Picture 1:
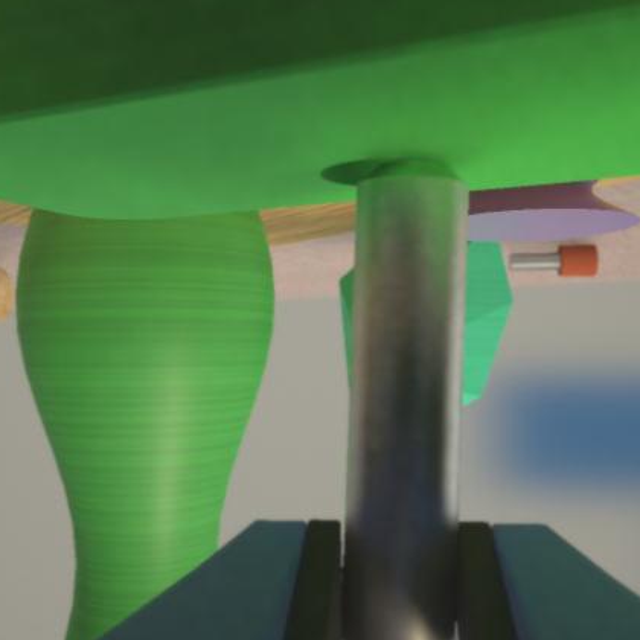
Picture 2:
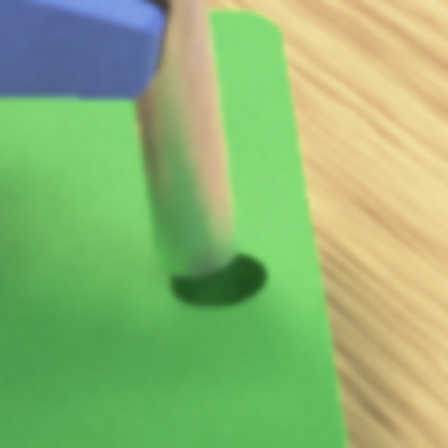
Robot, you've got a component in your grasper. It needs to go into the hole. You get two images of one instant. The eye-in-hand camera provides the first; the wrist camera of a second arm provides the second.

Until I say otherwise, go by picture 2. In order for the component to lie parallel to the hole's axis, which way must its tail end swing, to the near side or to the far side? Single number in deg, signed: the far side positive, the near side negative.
2.6

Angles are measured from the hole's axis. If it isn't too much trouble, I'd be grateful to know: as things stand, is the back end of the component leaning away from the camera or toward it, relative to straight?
Toward

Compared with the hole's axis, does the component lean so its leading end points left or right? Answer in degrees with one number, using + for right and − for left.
0.5

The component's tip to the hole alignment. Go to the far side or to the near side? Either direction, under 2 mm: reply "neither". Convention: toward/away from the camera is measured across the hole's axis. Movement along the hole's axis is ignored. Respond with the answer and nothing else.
near side

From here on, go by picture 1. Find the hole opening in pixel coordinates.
[382, 173]

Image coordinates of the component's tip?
[413, 168]

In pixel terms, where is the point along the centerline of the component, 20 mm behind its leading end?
[404, 439]

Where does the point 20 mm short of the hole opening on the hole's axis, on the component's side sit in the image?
[385, 432]

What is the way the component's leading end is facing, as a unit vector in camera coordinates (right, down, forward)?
[0.04, -1.00, 0.05]

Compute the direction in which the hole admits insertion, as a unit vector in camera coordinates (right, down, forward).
[-0.01, -1.00, 0.06]

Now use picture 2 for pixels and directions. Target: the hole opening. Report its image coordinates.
[218, 279]

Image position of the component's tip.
[198, 261]

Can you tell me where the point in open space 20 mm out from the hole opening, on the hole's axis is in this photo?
[197, 105]

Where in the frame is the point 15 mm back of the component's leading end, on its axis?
[180, 137]

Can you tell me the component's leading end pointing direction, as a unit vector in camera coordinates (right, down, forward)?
[0.08, 0.84, 0.53]

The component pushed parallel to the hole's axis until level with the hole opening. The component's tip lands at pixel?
[198, 264]

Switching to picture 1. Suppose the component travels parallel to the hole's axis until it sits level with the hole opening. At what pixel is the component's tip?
[412, 164]
